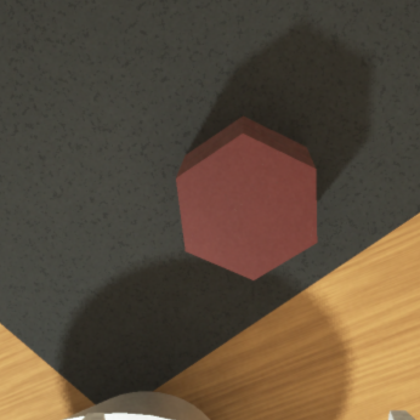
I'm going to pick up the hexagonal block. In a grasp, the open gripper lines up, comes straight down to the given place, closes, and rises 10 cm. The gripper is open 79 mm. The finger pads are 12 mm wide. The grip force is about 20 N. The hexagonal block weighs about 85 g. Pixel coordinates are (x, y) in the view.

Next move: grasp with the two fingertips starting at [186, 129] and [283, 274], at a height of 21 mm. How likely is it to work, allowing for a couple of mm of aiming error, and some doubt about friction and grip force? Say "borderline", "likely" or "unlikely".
likely
